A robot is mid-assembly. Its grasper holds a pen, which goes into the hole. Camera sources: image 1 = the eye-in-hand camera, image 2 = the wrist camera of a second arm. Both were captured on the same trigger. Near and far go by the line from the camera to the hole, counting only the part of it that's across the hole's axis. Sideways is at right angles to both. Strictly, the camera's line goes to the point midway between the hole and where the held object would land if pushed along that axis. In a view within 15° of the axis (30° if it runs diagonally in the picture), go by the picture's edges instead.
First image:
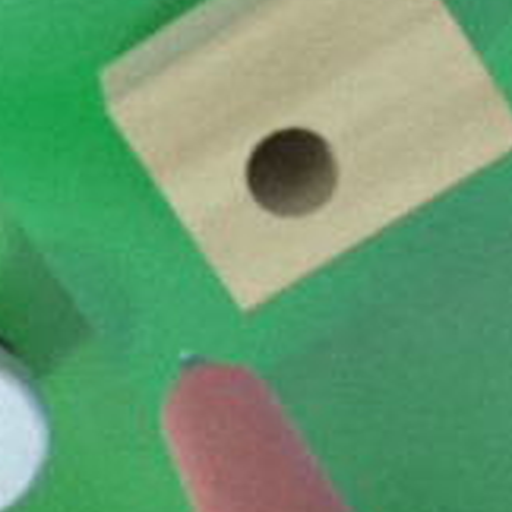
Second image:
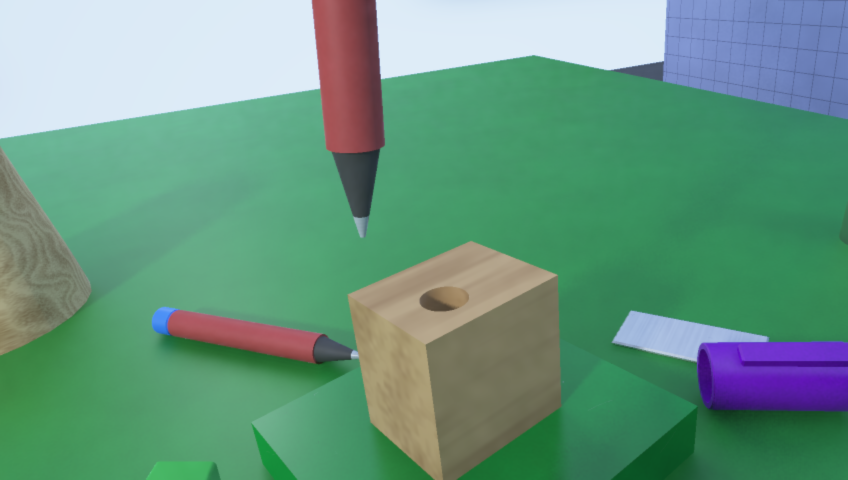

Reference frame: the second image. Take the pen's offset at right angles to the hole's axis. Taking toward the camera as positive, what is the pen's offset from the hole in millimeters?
13.3 mm
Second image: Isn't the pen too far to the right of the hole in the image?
No
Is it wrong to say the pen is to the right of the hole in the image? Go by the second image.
Yes
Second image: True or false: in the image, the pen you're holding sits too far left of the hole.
True
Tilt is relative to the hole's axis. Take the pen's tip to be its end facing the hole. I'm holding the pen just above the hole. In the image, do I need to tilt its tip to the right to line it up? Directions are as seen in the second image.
Yes
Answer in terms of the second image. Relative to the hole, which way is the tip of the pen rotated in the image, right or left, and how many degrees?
Left, 4 degrees
